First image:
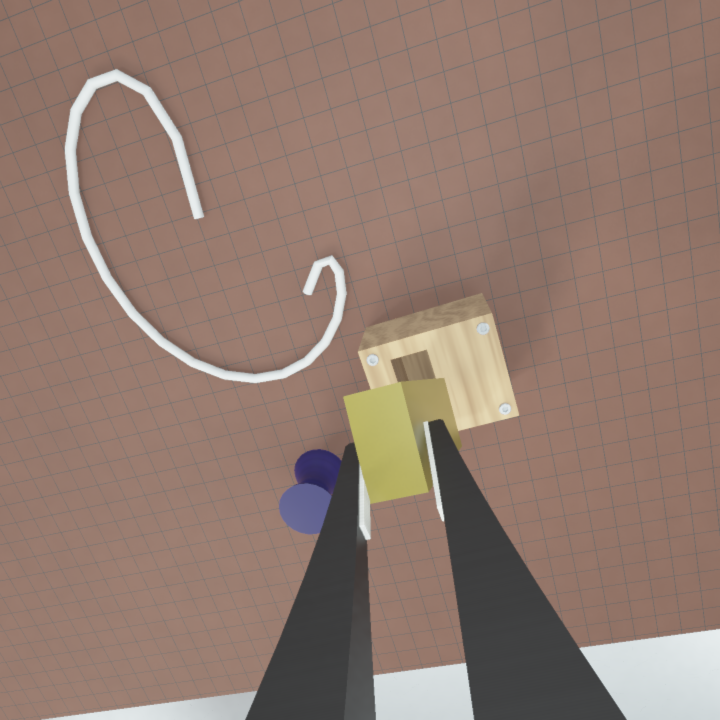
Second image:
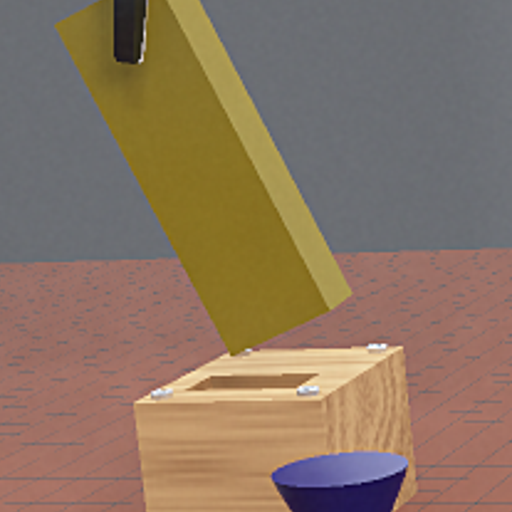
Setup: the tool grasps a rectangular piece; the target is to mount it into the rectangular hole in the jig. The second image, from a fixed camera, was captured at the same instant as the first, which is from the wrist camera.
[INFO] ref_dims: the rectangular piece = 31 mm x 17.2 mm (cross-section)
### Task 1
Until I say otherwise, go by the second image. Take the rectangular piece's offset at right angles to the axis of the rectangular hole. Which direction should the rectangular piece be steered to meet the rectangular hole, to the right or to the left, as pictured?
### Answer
It should be steered to the left.
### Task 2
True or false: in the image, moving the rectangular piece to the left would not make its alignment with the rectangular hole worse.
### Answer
True
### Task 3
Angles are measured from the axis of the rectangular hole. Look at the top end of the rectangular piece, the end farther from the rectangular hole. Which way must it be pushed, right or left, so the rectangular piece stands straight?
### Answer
Right
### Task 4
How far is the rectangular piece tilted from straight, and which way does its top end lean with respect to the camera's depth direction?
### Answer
5.3 degrees, top end away from the camera
